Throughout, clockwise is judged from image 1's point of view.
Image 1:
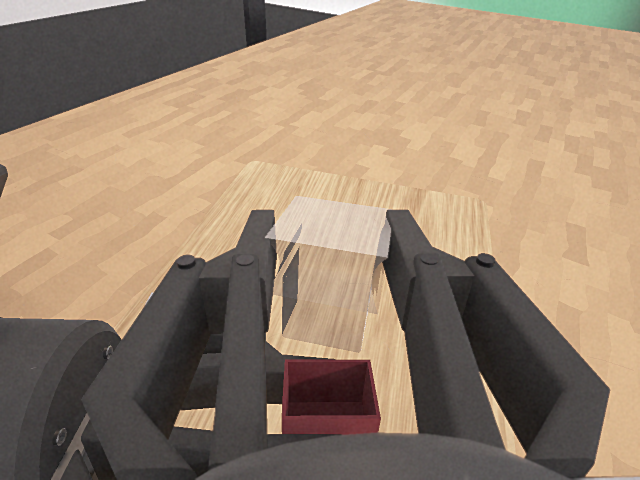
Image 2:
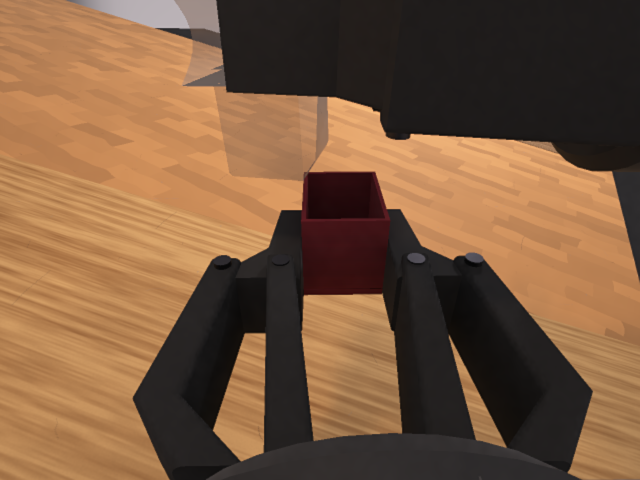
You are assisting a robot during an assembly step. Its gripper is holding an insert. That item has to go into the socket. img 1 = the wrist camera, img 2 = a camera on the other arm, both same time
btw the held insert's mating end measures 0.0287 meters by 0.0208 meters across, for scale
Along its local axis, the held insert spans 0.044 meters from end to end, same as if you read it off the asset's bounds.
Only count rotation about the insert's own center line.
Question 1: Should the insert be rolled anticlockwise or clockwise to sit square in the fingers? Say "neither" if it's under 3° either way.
anticlockwise
